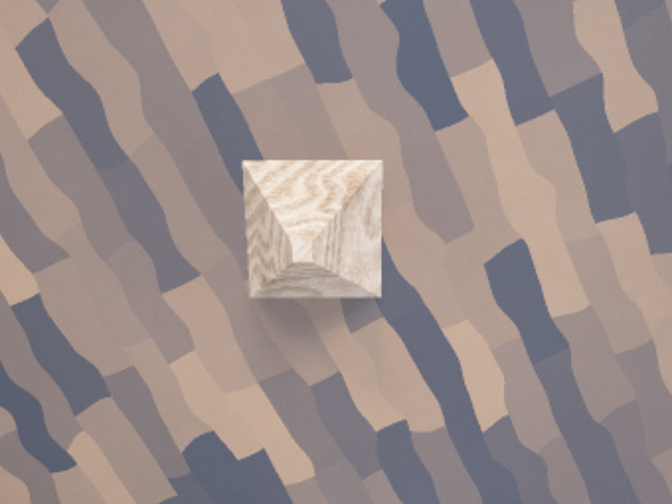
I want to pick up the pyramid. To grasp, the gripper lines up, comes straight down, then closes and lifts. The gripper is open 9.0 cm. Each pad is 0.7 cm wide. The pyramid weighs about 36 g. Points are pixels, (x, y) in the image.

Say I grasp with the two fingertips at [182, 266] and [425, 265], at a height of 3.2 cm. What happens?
It's held firmly, and lifts cleanly.
